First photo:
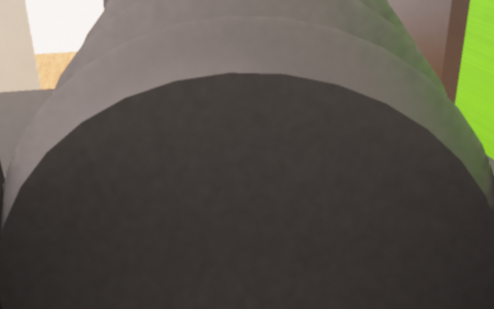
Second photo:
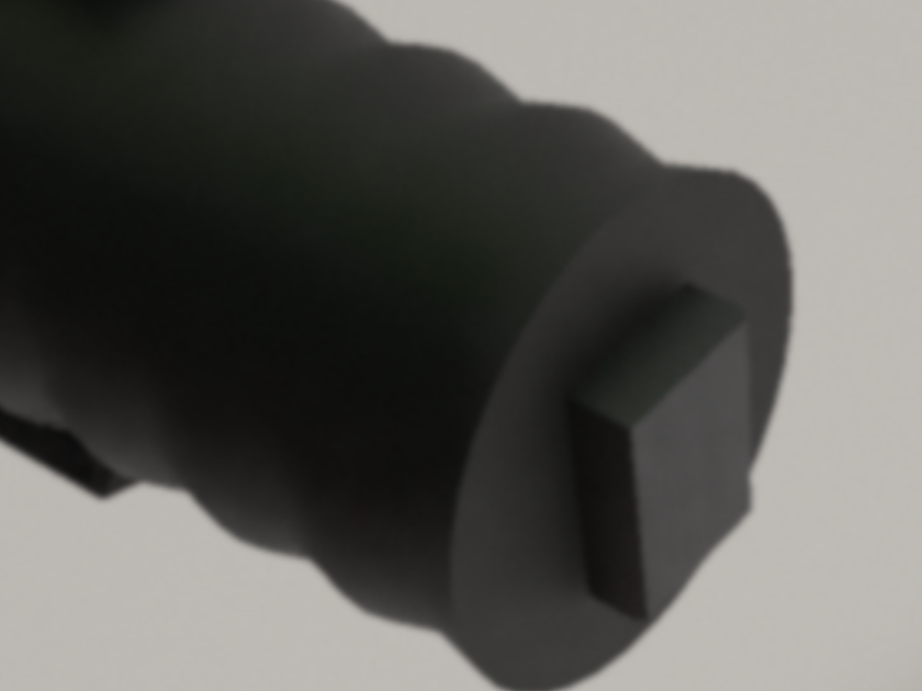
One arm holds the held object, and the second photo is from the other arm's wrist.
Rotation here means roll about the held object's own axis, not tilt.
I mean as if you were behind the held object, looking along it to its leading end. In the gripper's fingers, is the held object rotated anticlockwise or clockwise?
Clockwise
